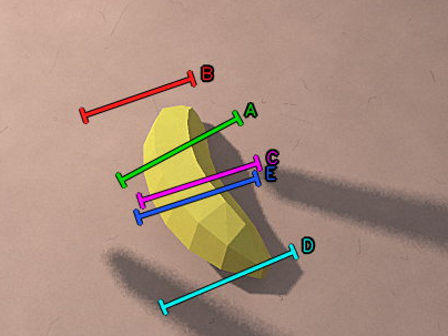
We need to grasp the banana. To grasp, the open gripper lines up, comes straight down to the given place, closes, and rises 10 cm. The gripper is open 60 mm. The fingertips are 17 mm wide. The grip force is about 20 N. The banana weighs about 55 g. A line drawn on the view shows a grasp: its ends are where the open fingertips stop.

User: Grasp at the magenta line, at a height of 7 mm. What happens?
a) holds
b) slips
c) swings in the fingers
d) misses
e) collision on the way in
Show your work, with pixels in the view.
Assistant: Open fingertips: (140, 200) and (257, 163)
Way in: clear.
The fingers overlap it by 21 mm from their tips.
Width at the pads: 32 mm
Once gripped, the pads press on it head-on.
Weight: about 55 g
Center of mass: (193, 184), 5 mm horizontally from the middle of where it's gripped
The pads can hold that.
Answer: a
